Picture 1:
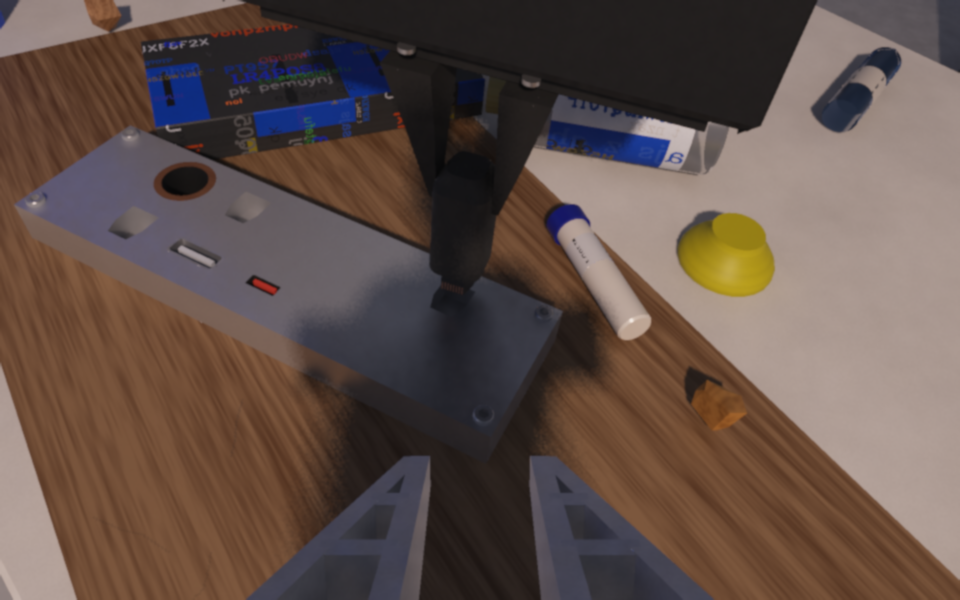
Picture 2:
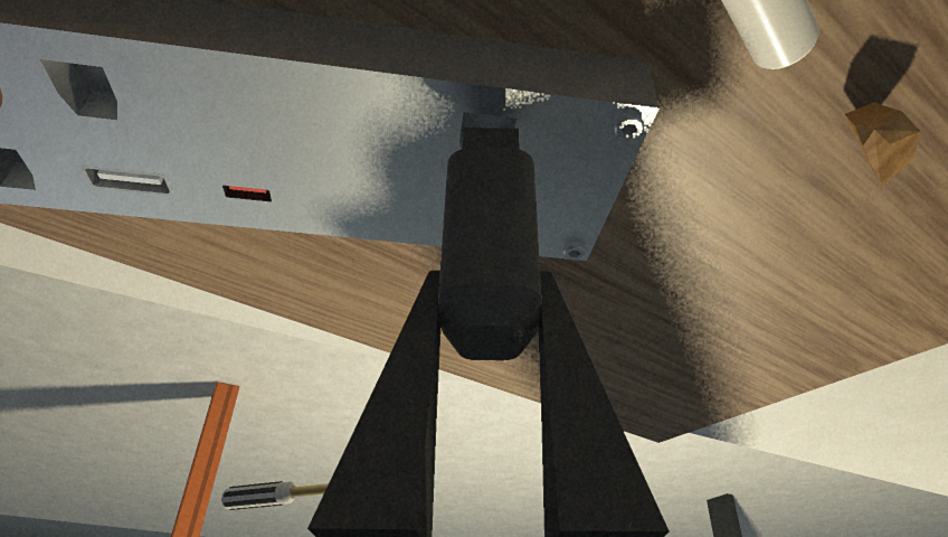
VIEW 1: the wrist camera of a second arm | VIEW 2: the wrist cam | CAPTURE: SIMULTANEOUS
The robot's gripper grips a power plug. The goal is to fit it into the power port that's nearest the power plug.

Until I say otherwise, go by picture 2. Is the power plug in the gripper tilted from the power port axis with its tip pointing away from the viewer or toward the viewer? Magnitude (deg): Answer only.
1° away

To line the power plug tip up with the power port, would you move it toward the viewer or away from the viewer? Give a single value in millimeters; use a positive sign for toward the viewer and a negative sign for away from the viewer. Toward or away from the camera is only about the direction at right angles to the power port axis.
-3.6

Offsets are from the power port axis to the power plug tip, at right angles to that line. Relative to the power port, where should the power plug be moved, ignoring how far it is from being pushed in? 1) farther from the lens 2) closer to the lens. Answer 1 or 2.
1

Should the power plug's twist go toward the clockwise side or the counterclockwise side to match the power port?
clockwise

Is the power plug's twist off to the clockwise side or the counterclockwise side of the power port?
counterclockwise

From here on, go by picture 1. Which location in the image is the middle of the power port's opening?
(450, 298)

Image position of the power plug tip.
(458, 278)

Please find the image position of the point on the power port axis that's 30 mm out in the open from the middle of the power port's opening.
(455, 240)

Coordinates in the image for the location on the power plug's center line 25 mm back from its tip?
(463, 227)

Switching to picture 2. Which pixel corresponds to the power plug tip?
(490, 152)

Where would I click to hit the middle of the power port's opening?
(485, 139)

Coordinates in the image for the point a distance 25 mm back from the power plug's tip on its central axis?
(490, 234)

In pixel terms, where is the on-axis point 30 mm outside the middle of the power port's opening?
(484, 234)

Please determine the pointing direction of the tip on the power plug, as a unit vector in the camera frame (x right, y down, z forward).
[0.01, -0.81, 0.59]

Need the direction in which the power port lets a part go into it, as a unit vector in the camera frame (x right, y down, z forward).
[0.01, -0.82, 0.58]

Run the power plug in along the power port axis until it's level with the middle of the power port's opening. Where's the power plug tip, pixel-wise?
(491, 128)

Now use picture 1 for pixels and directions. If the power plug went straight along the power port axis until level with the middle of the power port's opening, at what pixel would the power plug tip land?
(457, 292)

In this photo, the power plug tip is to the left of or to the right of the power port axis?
right
